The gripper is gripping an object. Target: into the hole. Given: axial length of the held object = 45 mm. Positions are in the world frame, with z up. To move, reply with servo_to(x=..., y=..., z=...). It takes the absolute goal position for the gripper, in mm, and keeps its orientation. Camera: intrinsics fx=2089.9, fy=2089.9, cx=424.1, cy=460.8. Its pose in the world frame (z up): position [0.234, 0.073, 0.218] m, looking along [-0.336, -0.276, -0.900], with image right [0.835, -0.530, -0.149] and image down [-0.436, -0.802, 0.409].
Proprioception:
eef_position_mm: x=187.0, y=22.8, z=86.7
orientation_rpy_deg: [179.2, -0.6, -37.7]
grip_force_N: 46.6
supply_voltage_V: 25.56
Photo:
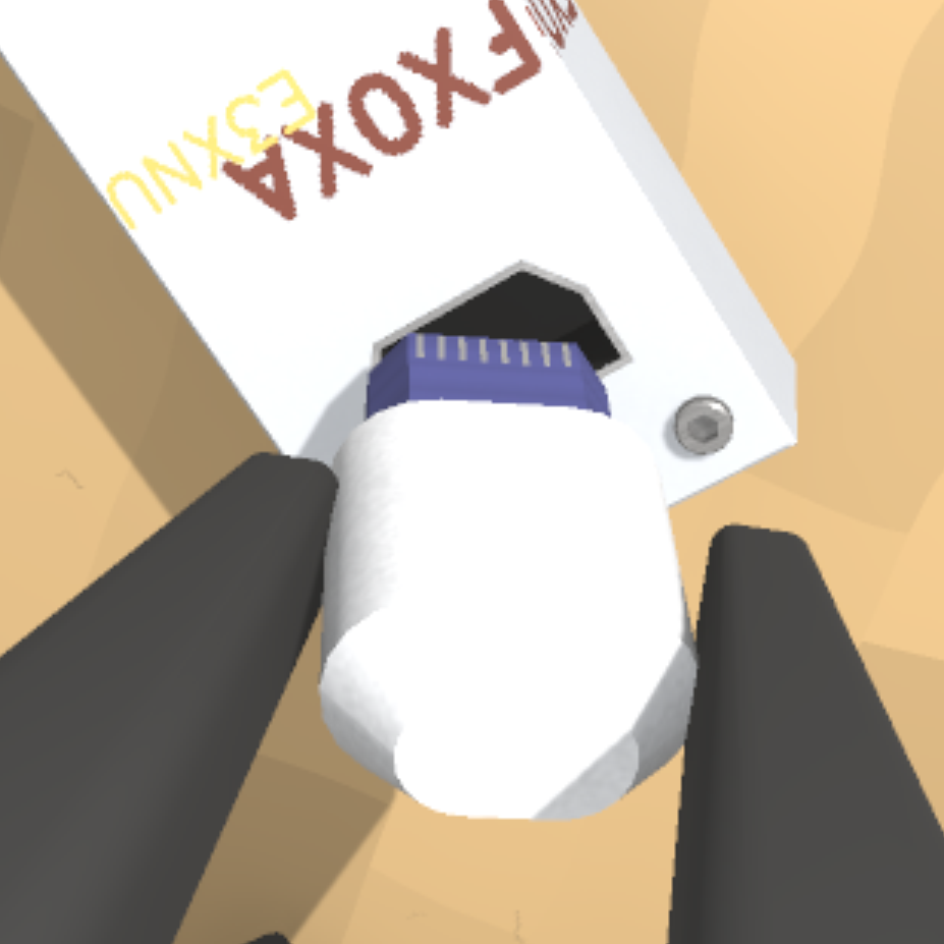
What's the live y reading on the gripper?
22.8

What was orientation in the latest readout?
[179.2, -0.6, -37.7]
